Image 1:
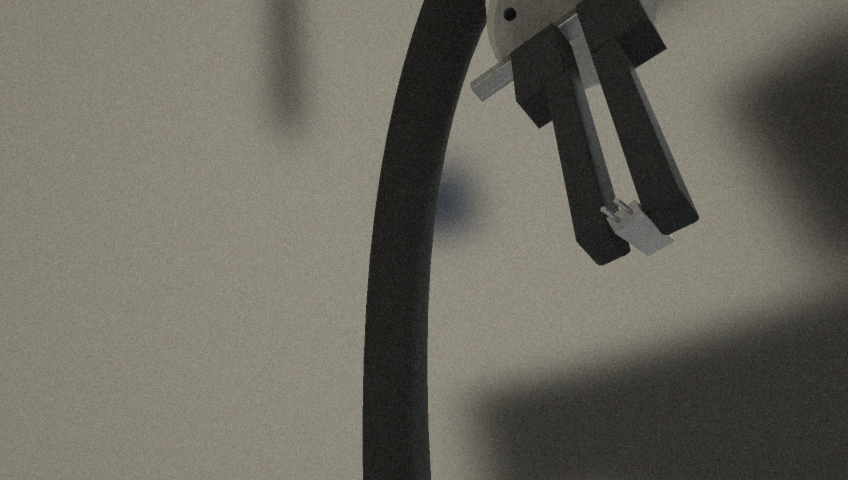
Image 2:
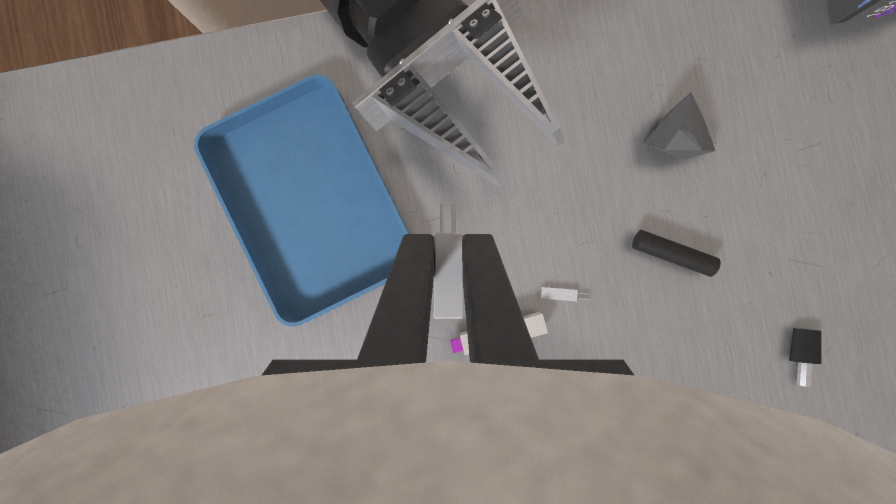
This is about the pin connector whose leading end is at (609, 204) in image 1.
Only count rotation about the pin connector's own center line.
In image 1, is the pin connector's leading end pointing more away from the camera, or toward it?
Toward

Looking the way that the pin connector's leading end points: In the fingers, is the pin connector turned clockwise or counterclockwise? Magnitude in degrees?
Clockwise, 7 deg
